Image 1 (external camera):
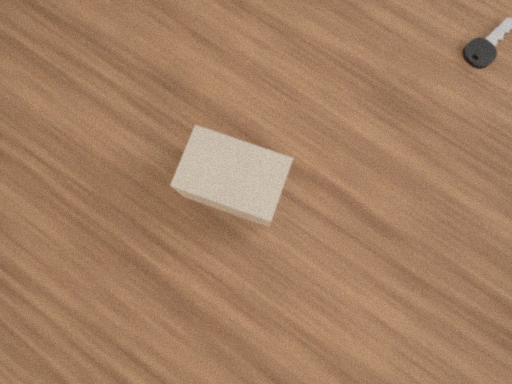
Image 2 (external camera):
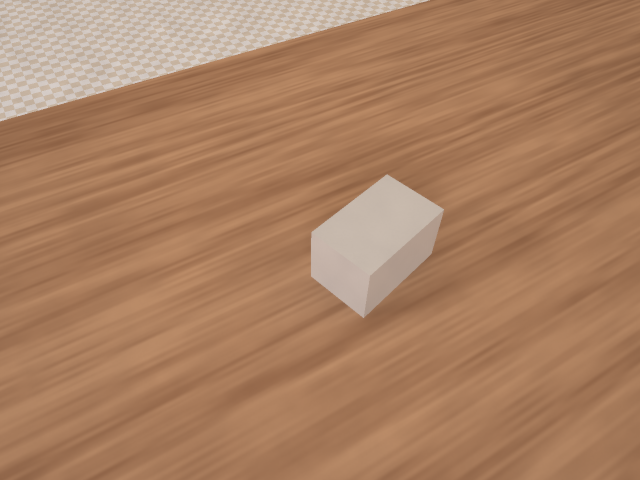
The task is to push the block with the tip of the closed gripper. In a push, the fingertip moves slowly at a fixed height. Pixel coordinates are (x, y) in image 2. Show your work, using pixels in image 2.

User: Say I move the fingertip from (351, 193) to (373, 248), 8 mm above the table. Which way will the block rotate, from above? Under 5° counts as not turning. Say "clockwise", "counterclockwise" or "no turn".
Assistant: Center of mass: (375, 243)
Looking along the push, its line passes 1 mm left of the center of mass.
The fingertip meets that side 32° from head-on, so it slides along it, and the force ends up left of the center of mass.
That turns it clockwise.
Answer: clockwise
